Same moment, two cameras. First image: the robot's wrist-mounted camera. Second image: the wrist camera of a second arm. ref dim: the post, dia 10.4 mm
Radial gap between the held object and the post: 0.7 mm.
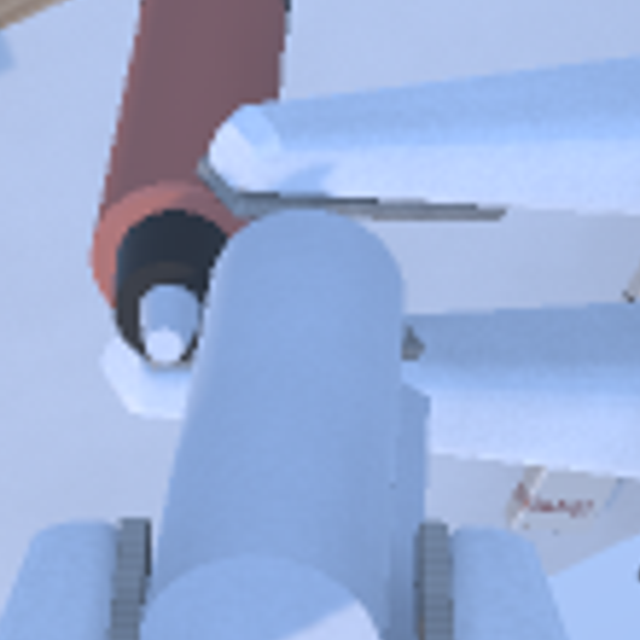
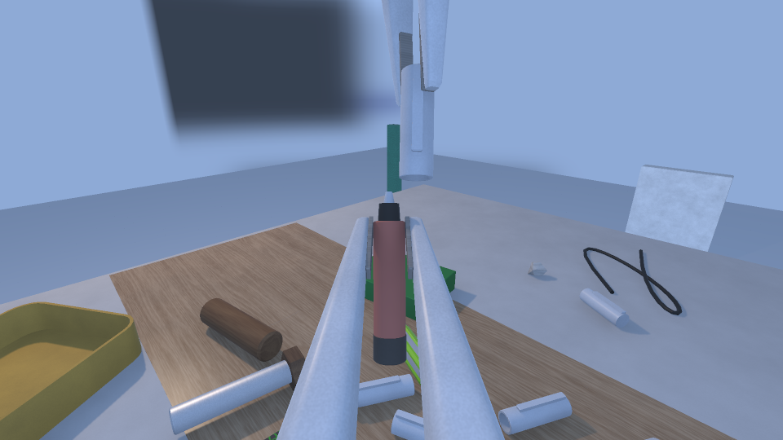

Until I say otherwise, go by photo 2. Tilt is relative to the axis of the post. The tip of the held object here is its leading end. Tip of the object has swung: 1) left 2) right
1
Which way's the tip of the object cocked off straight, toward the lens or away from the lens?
Toward
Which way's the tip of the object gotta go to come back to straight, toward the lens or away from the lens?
Away
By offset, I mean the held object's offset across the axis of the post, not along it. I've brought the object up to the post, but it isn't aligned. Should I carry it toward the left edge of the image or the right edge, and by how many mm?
The left edge, 12 mm
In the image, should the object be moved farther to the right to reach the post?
No
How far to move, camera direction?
7 mm away from the camera.
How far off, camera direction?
7 mm too close to the camera.
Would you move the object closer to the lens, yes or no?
No
